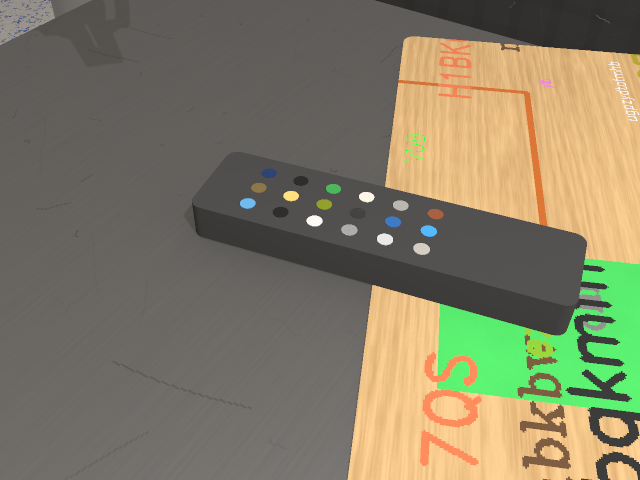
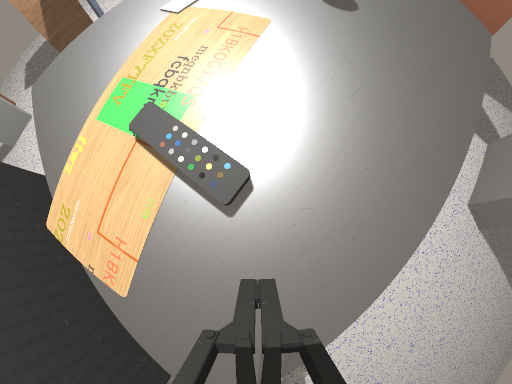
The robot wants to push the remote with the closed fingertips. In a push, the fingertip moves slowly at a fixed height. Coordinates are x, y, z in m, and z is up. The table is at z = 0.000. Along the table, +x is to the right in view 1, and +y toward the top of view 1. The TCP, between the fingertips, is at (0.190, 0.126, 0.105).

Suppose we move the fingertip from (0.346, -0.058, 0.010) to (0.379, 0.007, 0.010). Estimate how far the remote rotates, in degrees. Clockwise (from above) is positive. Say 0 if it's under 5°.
-19
